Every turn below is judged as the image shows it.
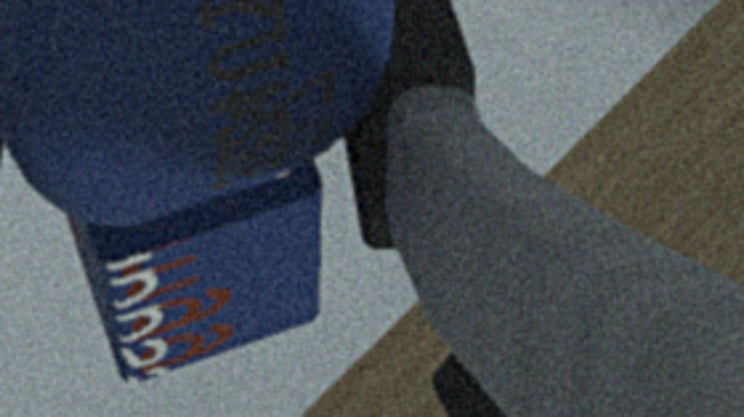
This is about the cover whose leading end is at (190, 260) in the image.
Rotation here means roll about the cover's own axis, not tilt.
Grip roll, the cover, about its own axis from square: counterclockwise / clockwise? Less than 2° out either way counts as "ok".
counterclockwise

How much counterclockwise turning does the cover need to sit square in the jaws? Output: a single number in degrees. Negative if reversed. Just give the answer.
-19
